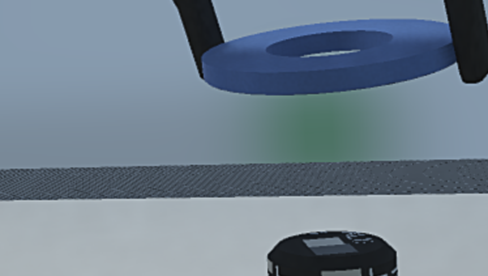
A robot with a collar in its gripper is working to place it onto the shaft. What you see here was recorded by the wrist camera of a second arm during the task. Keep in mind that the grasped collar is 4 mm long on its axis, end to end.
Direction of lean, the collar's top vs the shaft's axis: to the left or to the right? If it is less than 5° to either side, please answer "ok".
ok
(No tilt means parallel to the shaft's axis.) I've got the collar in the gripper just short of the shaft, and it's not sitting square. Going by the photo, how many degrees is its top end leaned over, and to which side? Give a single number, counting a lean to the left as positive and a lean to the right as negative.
3°
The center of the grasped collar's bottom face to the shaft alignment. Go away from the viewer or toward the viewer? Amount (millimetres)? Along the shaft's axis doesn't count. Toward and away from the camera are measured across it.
toward, 9 mm
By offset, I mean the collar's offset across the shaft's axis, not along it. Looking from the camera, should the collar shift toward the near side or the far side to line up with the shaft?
Near side
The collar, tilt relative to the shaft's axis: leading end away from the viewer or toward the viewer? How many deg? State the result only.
away, 7°
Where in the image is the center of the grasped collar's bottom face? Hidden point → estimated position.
(331, 64)
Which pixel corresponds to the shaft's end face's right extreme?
(384, 241)
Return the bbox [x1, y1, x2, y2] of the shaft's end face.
[277, 230, 384, 256]
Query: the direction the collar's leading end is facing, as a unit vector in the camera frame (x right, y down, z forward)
[0.12, 0.98, 0.15]
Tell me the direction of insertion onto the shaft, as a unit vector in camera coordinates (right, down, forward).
[0.06, 1.00, 0.02]
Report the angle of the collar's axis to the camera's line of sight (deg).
79°
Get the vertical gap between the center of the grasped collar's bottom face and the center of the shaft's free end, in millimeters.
33 mm
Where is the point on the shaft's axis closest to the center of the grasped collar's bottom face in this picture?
(321, 68)
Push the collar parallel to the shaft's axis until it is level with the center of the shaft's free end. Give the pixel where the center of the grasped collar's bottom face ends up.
(340, 231)
